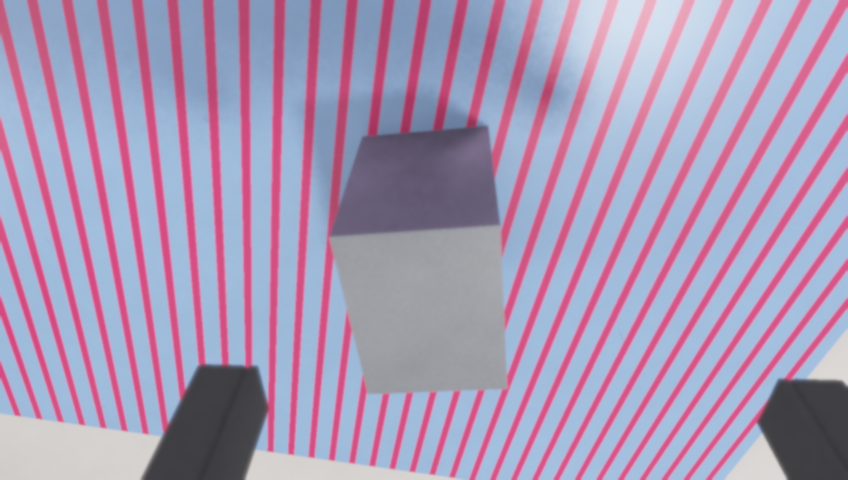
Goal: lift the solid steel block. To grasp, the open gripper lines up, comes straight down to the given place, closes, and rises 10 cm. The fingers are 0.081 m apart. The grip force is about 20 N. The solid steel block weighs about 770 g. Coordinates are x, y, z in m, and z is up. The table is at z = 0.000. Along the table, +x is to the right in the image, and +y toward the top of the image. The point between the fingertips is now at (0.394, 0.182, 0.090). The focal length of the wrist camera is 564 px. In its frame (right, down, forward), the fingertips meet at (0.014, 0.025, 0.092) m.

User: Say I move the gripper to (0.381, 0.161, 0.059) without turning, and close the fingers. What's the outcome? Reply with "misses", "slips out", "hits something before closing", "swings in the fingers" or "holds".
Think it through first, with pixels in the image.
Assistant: Open fingertips: (262, 339) and (613, 347)
Their height above the table: 0.059 m
Way in: clear.
Between the pads: nothing. They close 0.006 m short of it.
Answer: misses

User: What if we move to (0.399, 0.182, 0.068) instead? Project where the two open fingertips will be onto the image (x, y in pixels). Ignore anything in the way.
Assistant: (321, 299) and (739, 307)
